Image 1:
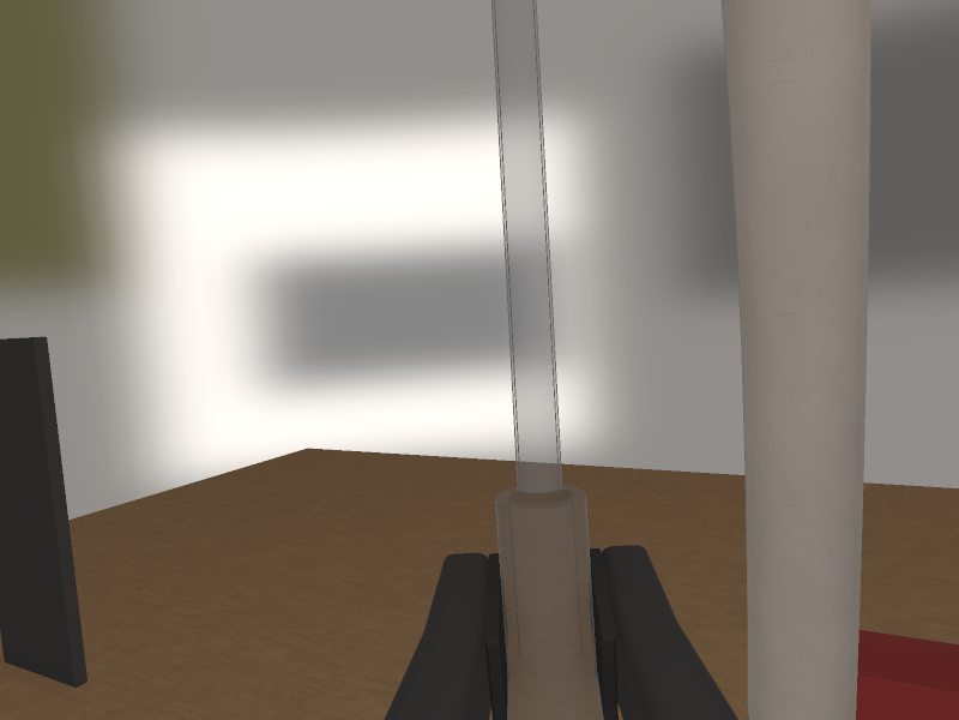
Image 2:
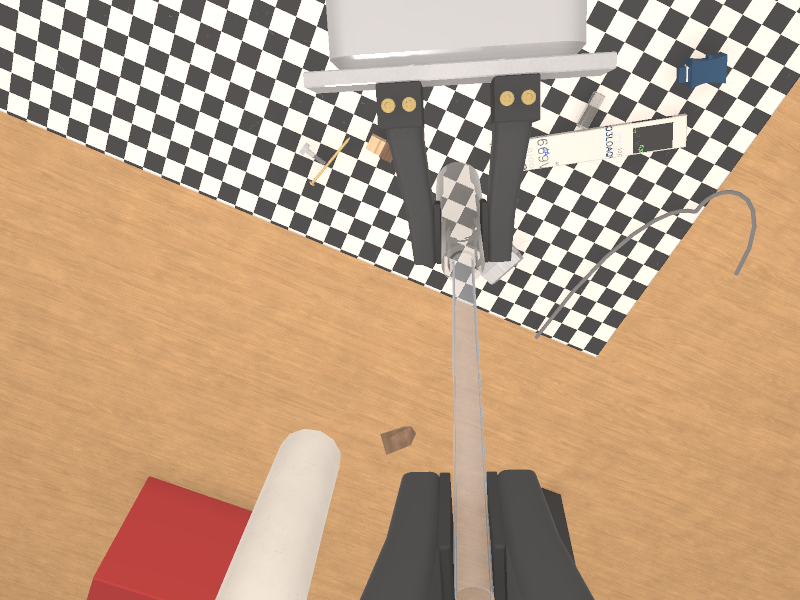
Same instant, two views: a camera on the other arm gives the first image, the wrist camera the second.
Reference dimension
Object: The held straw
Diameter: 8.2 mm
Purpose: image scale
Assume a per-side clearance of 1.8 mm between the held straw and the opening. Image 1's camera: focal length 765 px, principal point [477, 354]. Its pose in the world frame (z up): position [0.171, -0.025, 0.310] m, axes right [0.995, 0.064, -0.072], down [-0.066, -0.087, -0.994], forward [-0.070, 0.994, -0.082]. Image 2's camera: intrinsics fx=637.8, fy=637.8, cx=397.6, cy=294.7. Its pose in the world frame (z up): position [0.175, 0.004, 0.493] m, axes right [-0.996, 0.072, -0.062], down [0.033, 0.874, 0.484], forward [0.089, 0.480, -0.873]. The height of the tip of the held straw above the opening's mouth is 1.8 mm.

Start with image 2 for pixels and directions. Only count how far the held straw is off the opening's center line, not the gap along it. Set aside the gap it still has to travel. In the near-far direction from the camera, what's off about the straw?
It's too near the camera.

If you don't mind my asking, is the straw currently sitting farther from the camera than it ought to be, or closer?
closer

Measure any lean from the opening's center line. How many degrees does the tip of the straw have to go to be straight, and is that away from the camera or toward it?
5°, away from the camera

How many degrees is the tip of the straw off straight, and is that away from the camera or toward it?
5°, toward the camera

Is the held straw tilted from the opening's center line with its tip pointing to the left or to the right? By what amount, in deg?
Right, 1°

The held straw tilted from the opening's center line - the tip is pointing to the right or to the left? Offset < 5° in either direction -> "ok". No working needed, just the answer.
ok
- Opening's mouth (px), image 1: [540, 495]
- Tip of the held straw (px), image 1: [539, 488]
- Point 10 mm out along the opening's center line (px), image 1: [536, 442]
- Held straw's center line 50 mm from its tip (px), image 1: [525, 212]
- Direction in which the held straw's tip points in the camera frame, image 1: [0.05, 1.00, 0.00]
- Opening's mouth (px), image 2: [463, 264]
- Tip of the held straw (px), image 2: [463, 262]
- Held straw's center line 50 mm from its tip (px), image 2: [465, 343]
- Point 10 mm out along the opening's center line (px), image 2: [463, 276]
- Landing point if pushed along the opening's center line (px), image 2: [462, 259]
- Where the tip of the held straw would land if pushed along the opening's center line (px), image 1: [540, 498]
